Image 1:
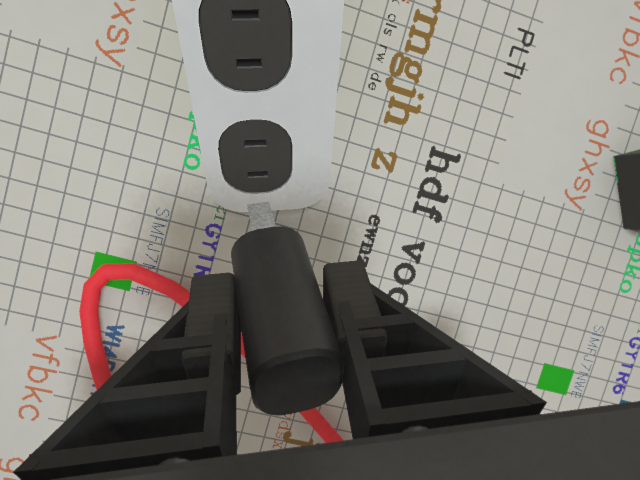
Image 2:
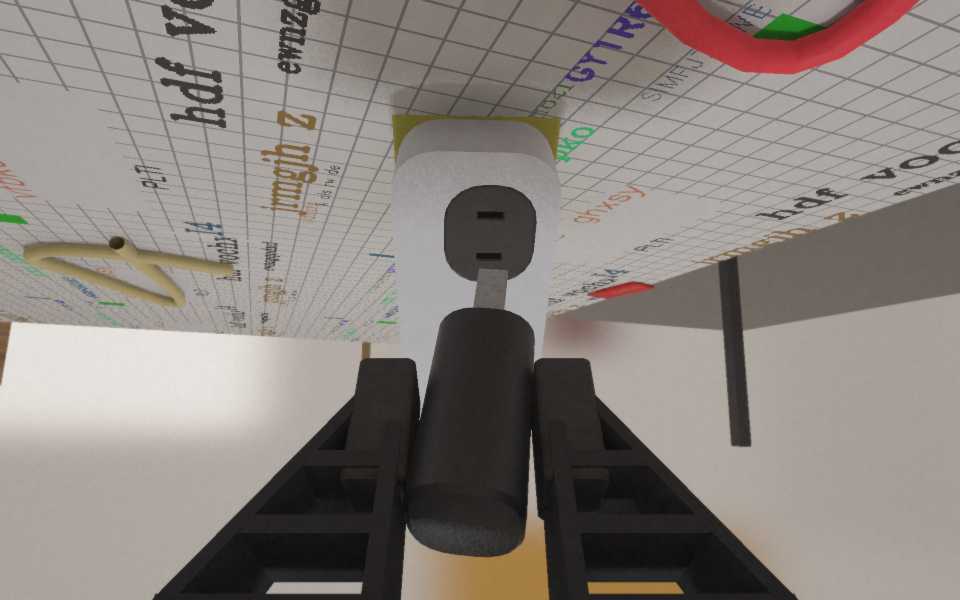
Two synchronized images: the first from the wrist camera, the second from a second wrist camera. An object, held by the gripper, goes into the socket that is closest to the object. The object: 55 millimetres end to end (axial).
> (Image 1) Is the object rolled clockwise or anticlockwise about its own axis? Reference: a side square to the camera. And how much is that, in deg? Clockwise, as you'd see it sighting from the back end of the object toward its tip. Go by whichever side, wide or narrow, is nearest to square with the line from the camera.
5 degrees clockwise

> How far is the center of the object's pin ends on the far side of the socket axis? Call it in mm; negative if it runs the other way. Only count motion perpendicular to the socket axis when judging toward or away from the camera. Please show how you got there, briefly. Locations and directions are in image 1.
Image 1: tip at (260, 221), socket at (256, 159)
Image 2: tip at (493, 292), socket at (489, 236)
Let g be the gap along the axis, d the offset away from image 1's camera, and s the offset to the right in image 1
s ≈ -0.1 mm
In image 1 it looks 18.0 mm out along the axis: 0.59 g + 0.81 d = 18.0
In image 2 it looks 12.5 mm out along the axis: 0.53 g - 0.85 d - 0.08 s = 12.5
Solving: g = 27.3 mm, d = 2.3 mm
Answer: 2.3

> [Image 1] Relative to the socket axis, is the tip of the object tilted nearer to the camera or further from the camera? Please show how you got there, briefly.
If it were straight, the object would be seen about 44° from end-on
It's seen about 39° from end-on
Its back end leans 44 - 39 = 5° nearer to the camera, so its tip points further from the camera
Answer: further

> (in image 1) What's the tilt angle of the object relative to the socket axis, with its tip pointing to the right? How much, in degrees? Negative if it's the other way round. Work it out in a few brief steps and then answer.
Tip at (260, 221)
50 mm back along its center line: (293, 366)
If it were straight, that would be at (269, 381)
The difference has a component of 24.6 px to the right
At about 4.66 px/mm, that's 24.6 / 4.66 = 5.3 mm
Its back end leans asin(5.3 / 50) = 6° that way, so its tip points to the left
Answer: -6
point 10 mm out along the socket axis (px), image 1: (257, 178)
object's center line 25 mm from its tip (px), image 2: (482, 378)
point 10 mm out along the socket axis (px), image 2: (490, 257)
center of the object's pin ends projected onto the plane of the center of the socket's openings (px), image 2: (490, 229)
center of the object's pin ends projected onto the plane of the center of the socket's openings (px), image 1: (256, 165)
